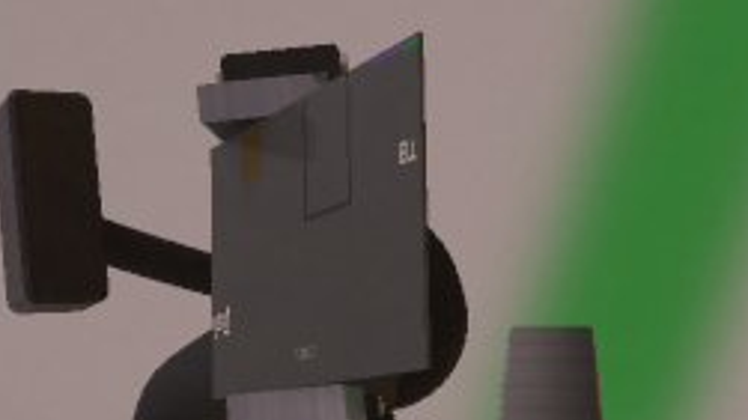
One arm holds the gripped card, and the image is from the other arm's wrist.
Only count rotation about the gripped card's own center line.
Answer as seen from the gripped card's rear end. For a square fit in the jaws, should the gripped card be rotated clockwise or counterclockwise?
Clockwise
